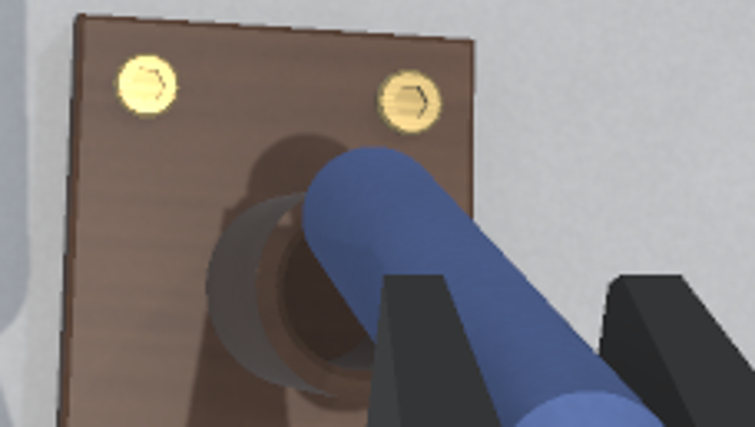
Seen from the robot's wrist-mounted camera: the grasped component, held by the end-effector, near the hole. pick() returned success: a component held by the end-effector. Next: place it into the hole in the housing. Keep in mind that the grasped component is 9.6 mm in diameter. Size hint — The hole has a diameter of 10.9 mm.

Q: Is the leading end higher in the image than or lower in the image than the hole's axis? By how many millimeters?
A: 5.5 mm higher
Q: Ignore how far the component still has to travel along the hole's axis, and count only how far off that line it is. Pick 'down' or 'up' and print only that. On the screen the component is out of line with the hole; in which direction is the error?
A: up
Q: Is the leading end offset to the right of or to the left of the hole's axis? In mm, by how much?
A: 0.2 mm left
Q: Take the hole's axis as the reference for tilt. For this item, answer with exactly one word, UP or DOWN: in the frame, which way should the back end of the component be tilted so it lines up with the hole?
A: UP
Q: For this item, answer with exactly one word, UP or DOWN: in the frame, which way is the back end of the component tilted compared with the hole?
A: DOWN
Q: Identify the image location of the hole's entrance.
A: [361, 291]
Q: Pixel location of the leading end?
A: [368, 210]
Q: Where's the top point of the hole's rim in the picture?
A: [358, 213]
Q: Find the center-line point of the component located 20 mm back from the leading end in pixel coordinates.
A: [435, 294]
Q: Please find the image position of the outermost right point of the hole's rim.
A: [438, 291]
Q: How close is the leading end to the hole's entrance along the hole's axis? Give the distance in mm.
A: Hard to tell from nearly end-on: roughly 0 to 16 mm. A look from the side would settle it.
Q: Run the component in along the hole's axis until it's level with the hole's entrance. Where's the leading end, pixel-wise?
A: [355, 212]
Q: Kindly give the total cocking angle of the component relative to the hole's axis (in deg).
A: 16
